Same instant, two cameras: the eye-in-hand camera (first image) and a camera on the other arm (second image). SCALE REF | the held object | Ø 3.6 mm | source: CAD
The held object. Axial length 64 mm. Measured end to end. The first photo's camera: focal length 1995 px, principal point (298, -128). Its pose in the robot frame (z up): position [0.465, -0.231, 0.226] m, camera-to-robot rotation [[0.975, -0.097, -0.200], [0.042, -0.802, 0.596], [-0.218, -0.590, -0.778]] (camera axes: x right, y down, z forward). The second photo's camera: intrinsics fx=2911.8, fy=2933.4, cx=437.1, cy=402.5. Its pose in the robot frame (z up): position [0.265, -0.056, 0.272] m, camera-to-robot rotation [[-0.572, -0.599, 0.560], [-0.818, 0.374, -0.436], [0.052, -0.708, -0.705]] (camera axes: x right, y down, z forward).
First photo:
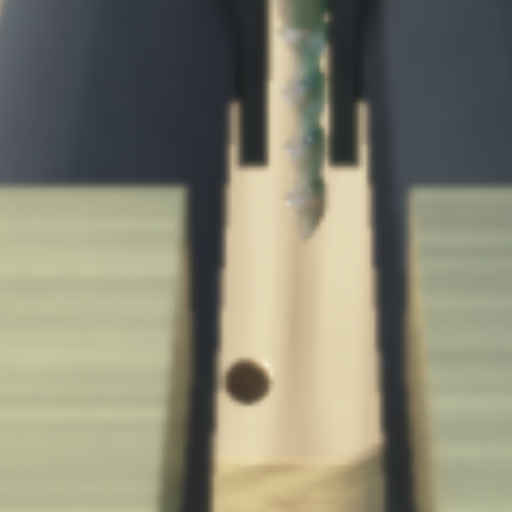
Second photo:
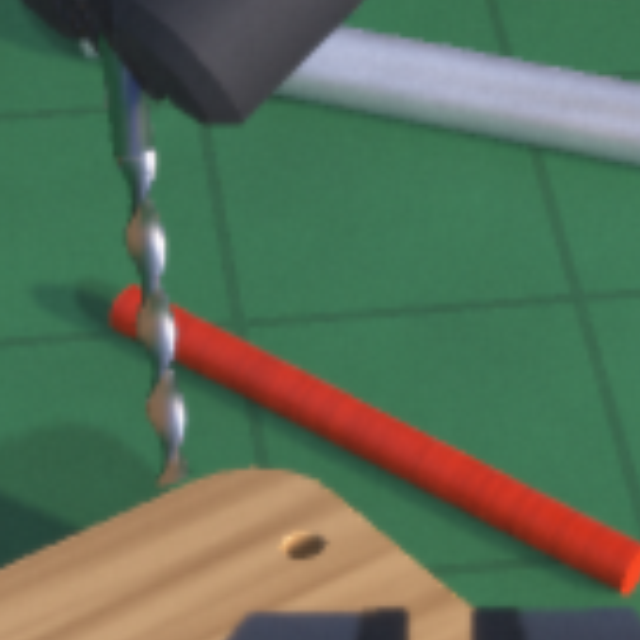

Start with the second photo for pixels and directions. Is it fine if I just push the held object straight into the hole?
No. Shift the held object 11.3 mm right and 0.6 mm farther from the camera. Then push it straight in.
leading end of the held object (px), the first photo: (306, 221)
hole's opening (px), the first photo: (248, 381)
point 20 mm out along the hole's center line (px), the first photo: (243, 282)
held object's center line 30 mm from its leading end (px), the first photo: (302, 45)
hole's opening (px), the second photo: (303, 545)
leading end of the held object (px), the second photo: (173, 477)
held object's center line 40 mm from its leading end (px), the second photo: (127, 99)
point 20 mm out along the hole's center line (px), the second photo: (281, 372)
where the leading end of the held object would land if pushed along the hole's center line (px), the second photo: (187, 565)
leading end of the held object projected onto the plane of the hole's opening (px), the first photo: (305, 274)
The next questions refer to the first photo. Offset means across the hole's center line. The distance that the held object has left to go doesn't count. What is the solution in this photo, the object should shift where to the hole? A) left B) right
A
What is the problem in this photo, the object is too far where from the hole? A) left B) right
B
